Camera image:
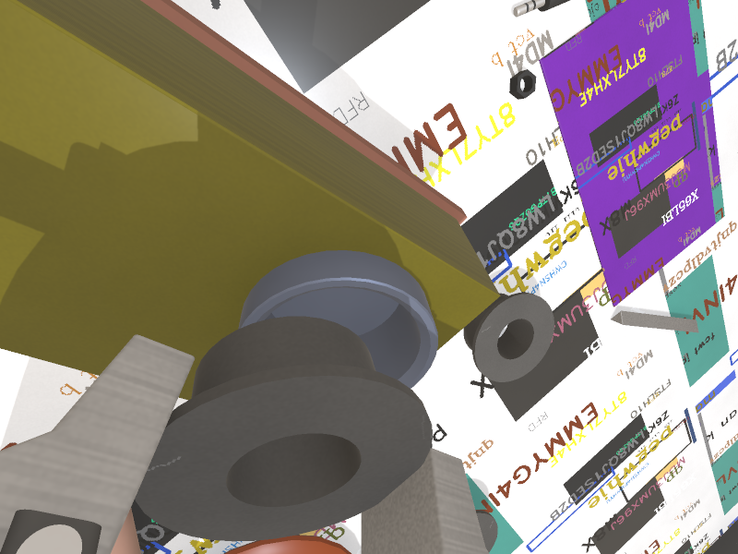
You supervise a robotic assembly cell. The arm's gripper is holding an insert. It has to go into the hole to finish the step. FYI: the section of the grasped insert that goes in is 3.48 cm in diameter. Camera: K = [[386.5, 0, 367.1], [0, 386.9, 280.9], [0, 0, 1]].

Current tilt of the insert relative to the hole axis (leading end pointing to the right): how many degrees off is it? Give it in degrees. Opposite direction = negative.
-7

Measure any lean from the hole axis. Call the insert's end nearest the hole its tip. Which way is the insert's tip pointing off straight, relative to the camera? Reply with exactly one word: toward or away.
away

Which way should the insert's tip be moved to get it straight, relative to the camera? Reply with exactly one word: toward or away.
toward

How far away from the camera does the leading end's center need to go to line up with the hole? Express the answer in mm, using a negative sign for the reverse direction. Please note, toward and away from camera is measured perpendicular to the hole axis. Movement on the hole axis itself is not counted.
+7.0

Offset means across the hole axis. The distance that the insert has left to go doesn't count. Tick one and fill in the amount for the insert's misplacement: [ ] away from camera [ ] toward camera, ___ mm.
Toward camera, 7.0 mm
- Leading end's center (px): x=288, y=381
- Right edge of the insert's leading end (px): x=371, y=370
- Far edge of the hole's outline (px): x=337, y=406
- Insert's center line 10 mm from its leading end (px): x=292, y=425
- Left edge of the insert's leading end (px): x=195, y=394
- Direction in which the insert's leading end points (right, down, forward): [-0.23, -0.59, 0.78]
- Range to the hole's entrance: 9.5 cm
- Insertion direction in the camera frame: [-0.11, -0.62, 0.77]
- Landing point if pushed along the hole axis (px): x=290, y=338
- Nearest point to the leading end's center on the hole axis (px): x=342, y=400
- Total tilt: 7°
